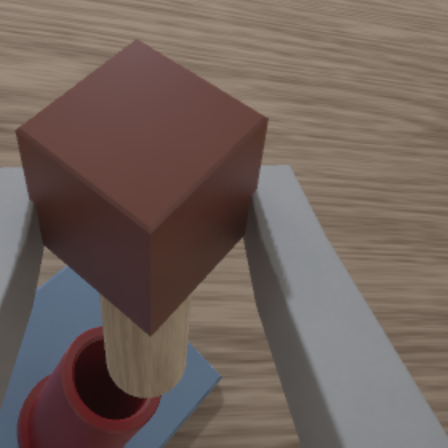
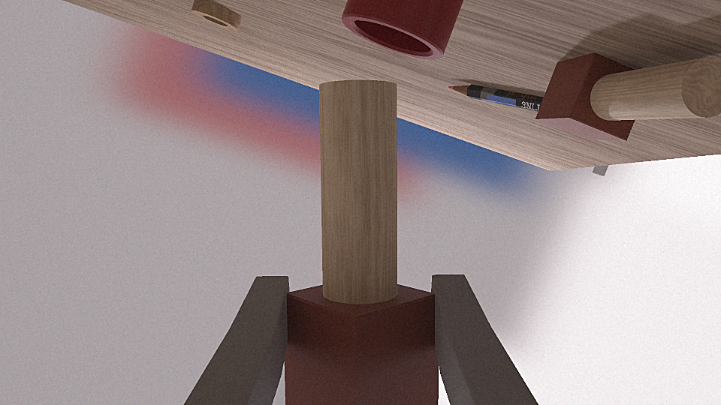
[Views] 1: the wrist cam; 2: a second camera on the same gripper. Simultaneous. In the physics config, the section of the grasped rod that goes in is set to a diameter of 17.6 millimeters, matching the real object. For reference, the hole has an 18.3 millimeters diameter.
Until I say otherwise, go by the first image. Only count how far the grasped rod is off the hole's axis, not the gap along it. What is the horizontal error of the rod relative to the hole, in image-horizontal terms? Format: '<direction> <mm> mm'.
right 3.6 mm
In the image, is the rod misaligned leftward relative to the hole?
No
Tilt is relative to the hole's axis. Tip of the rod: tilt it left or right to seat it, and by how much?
Left by 20.4°
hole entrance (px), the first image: (113, 376)
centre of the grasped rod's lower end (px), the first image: (146, 356)
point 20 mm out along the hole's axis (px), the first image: (143, 339)
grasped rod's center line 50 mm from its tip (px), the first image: (144, 229)
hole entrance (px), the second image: (391, 39)
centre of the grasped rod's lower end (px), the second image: (358, 85)
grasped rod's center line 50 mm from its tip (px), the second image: (360, 300)
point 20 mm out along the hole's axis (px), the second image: (361, 123)
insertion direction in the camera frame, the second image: [0.34, -0.94, -0.09]
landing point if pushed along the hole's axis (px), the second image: (376, 33)
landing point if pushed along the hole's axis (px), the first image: (128, 378)
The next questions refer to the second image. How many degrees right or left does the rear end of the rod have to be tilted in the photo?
20.4° left.
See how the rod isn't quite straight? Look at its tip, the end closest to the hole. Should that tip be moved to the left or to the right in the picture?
Right
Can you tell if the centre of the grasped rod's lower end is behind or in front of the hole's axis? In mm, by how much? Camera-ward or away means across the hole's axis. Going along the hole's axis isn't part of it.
behind, 0.3 mm
